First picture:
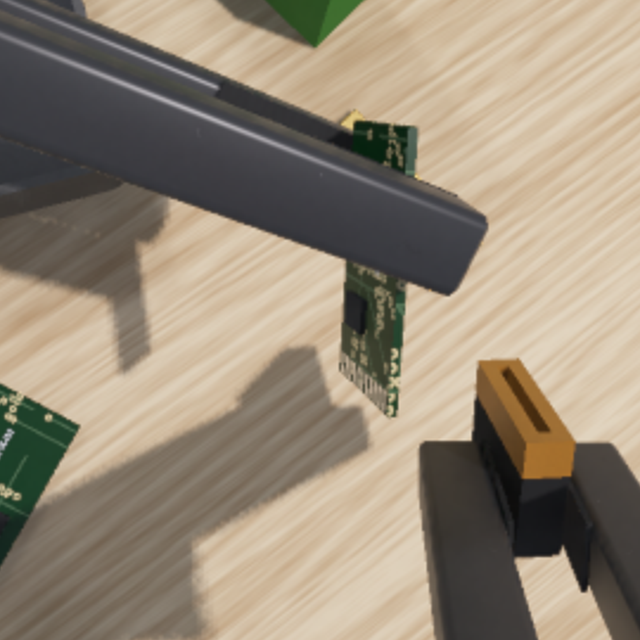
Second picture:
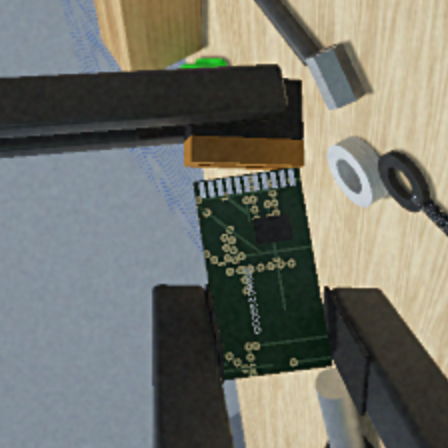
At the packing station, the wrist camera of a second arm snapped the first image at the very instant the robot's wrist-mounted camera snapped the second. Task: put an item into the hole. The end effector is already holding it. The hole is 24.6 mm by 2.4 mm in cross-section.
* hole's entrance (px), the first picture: (522, 397)
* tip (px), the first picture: (365, 392)
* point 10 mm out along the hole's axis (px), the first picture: (527, 347)
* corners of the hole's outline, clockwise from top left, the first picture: (496, 366), (508, 366), (551, 432), (538, 433)
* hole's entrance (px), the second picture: (243, 166)
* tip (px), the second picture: (245, 174)
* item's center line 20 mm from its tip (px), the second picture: (259, 263)
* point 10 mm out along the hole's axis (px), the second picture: (244, 203)
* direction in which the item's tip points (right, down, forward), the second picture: [-0.14, -0.98, 0.11]
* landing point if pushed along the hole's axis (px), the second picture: (244, 142)
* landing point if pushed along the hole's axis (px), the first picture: (365, 431)
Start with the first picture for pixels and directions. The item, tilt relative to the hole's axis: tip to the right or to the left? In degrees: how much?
left, 1 deg
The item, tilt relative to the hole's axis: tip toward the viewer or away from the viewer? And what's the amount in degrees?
toward, 10 deg
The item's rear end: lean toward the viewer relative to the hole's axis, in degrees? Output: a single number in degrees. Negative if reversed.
-10
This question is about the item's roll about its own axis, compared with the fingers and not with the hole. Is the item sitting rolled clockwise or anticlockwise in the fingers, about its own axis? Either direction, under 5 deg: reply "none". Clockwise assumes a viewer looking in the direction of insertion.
none
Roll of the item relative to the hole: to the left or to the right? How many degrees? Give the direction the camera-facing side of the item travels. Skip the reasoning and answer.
right, 11 deg
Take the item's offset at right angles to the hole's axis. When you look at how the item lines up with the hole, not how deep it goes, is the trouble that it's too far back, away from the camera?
No
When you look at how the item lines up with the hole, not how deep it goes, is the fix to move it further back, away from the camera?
Yes
